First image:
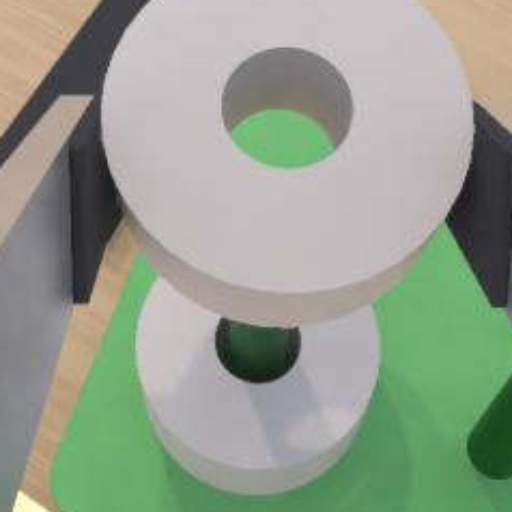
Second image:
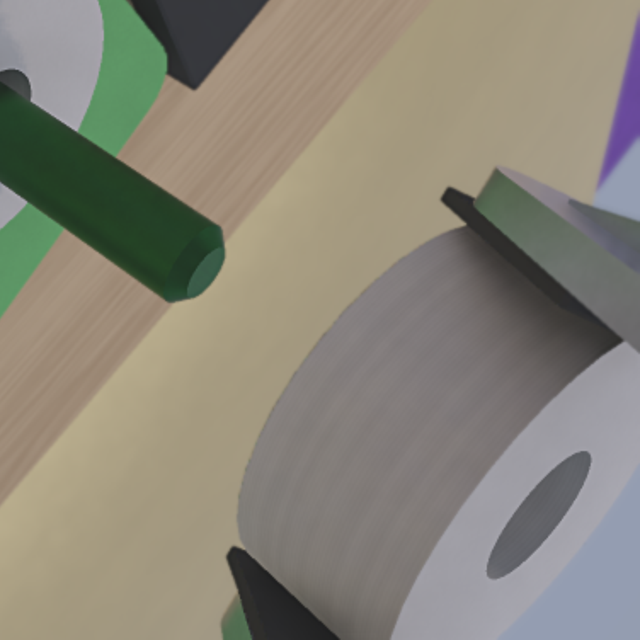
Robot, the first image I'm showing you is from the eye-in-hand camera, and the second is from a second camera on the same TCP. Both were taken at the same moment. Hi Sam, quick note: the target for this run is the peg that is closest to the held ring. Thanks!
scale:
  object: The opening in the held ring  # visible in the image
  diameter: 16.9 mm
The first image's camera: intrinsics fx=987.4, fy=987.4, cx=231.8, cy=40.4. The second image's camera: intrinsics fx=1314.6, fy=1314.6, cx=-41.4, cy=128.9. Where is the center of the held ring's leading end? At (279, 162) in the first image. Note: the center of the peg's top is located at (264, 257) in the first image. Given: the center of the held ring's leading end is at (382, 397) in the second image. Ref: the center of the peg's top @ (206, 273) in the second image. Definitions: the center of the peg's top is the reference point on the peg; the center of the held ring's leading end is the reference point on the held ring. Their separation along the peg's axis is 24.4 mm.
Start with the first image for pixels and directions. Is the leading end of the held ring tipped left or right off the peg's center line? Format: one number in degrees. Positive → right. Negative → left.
-1
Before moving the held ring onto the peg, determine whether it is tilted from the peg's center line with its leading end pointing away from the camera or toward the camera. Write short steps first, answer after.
If it were straight, the held ring would be seen about 30° from end-on
It's seen about 20° from end-on
Its rear end leans 30 - 20 = 10° toward the camera, so its leading end points away from the camera
Final answer: away
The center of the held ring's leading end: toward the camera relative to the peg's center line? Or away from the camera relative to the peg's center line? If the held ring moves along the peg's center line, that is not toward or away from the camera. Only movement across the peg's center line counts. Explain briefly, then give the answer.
The first image: leading end at (279, 162), peg at (264, 257)
The second image: leading end at (382, 397), peg at (206, 273)
Let g be the gap along the axis, d the offset away from the first image's camera, and s the offset to the right in the first image
s ≈ 0.9 mm
In the first image it looks 13.7 mm out along the axis: 0.41 g + 0.91 d - 0.01 s = 13.7
In the second image it looks 24.3 mm out along the axis: 0.94 g + 0.34 d + 0.06 s = 24.3
Solving: g = 24.3 mm, d = 4.1 mm
Final answer: away
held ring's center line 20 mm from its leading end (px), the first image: (286, 108)
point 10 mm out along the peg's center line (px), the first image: (266, 230)
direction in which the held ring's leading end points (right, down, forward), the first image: [-0.01, 0.46, 0.89]
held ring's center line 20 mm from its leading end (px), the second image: (534, 511)
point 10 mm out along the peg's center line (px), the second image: (273, 319)
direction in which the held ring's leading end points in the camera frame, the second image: [-0.59, -0.47, 0.66]
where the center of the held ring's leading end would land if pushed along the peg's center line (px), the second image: (214, 281)
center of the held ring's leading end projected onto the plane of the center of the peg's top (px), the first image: (272, 235)
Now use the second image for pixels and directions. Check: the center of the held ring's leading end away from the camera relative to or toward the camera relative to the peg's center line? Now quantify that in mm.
away, 4.0 mm
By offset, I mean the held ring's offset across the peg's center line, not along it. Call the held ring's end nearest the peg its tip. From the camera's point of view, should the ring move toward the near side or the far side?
Toward the near side.
